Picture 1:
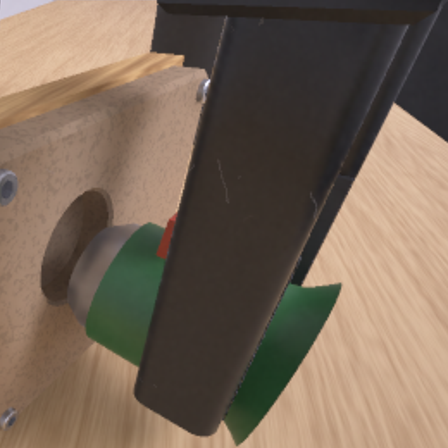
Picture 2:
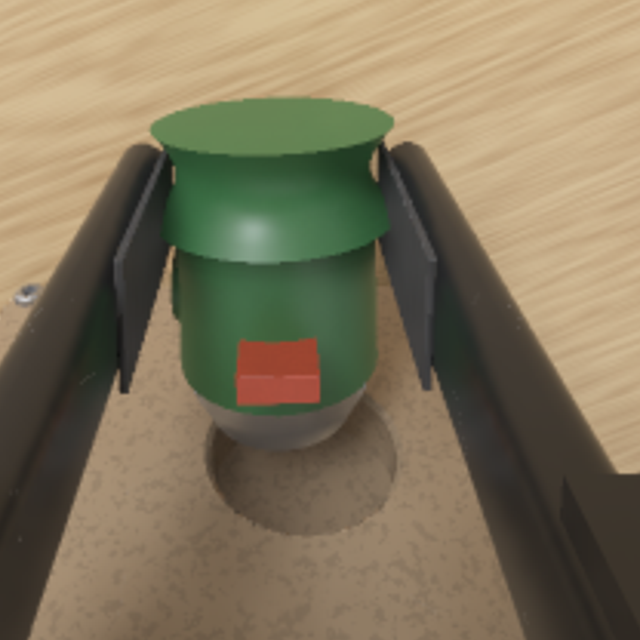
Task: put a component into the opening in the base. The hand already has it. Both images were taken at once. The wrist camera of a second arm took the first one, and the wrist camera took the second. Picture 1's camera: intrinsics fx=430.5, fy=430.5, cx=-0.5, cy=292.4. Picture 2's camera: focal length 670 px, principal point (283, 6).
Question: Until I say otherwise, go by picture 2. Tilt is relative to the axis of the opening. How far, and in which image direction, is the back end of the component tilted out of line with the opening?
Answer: 2° to the left
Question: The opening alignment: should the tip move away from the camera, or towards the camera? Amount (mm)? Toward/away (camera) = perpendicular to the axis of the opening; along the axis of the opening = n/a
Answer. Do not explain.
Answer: Towards, 6.3 mm
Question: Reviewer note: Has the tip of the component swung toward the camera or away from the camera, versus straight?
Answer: The tip has swung 6° toward the camera.
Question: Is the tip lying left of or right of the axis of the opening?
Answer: Left
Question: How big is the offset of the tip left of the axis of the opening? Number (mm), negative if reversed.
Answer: 3.8
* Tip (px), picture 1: (92, 267)
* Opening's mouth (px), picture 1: (79, 249)
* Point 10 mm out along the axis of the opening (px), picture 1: (113, 263)
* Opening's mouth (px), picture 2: (303, 443)
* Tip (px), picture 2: (280, 401)
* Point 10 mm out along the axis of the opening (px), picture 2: (303, 388)
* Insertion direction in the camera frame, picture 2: [0.00, 0.99, 0.16]
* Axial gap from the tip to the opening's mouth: 2.4 mm
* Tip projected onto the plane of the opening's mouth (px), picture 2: (280, 413)
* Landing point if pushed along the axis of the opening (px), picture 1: (85, 264)
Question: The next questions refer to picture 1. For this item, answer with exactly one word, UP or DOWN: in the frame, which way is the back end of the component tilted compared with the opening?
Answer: DOWN
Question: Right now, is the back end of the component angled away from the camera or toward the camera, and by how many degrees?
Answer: Away from the camera, 5 degrees
